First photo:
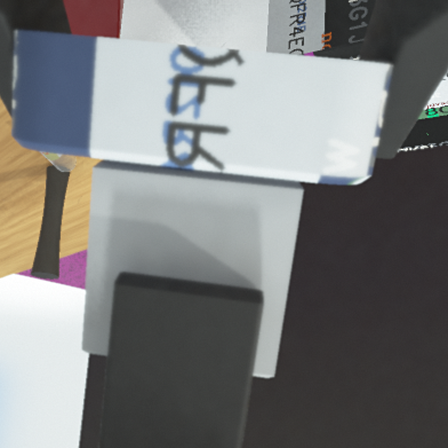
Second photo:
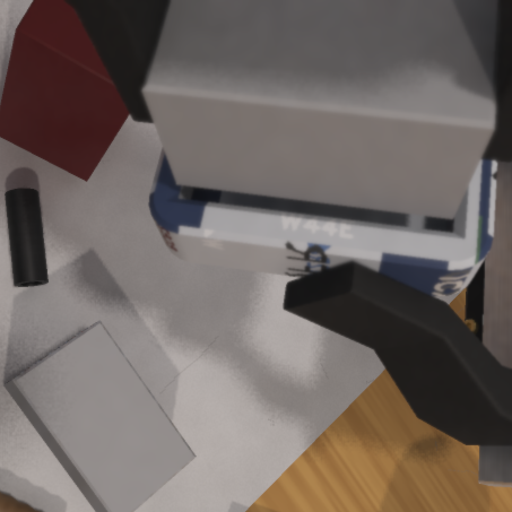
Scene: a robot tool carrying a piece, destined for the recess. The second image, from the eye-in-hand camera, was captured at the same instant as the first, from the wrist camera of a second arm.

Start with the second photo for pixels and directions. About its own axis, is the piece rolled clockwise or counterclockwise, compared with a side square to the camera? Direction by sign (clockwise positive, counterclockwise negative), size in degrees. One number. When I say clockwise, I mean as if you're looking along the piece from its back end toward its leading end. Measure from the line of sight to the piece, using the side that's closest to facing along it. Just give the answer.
6
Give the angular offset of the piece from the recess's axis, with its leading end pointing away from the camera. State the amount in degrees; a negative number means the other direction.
0
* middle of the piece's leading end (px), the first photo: (205, 152)
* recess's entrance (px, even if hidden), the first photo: (206, 143)
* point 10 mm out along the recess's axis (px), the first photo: (200, 195)
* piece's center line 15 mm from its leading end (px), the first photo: (197, 230)
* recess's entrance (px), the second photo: (323, 140)
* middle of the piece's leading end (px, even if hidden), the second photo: (322, 135)
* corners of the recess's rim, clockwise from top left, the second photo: (209, 64), (465, 89), (455, 228), (176, 193)
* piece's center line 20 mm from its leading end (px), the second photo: (325, 72)
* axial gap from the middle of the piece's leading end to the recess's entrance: 1.8 mm
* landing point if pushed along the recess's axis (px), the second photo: (322, 140)
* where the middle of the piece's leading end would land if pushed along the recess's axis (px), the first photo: (206, 143)
